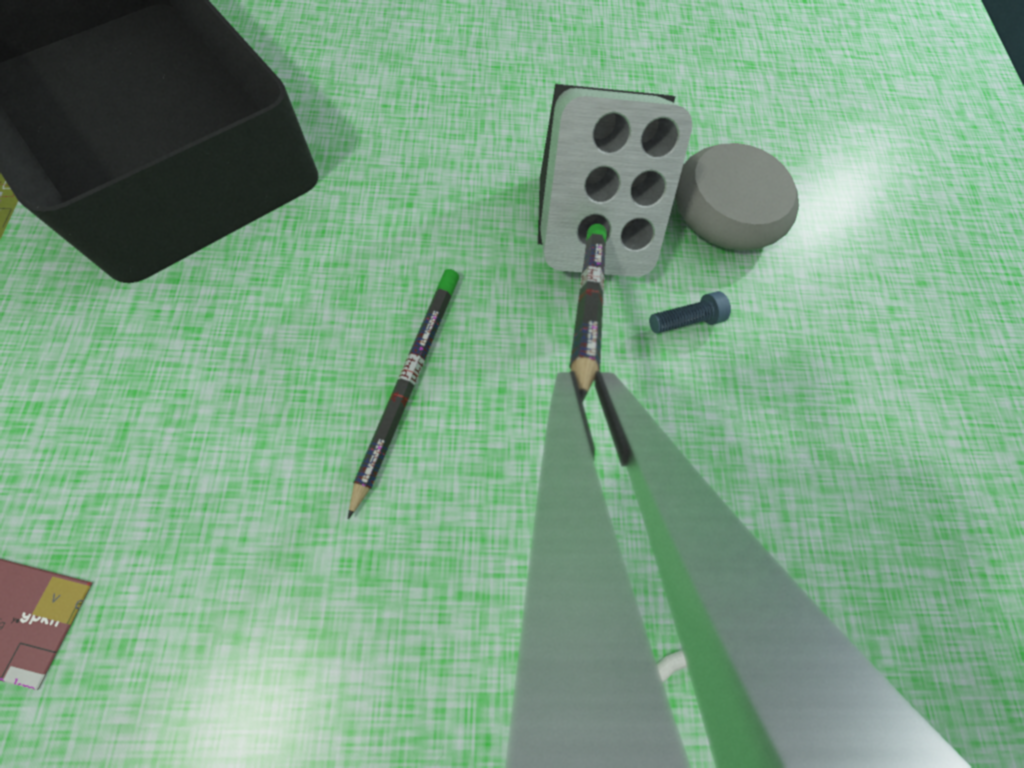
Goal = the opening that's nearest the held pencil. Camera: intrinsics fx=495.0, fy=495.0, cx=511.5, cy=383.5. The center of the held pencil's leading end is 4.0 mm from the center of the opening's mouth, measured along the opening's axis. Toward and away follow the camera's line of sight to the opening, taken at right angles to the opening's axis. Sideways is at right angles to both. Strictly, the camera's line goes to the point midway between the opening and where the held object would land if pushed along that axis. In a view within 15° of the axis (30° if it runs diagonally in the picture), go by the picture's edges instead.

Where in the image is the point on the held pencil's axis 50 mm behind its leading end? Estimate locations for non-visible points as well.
(593, 269)
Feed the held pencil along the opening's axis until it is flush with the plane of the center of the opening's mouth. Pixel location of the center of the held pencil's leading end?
(595, 230)
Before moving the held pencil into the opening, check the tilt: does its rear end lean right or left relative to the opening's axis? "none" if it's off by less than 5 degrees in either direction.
Left
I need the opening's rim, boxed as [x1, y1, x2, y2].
[577, 214, 610, 246]
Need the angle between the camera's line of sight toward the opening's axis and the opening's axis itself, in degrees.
20 degrees
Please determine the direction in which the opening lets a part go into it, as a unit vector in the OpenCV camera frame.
[0.00, -0.58, 0.82]
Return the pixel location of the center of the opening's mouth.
(594, 231)
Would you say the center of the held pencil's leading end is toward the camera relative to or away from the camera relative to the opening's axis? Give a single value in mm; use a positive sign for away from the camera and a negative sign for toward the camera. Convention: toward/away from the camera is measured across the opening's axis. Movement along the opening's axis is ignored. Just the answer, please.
0.0
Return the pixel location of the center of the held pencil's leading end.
(596, 232)
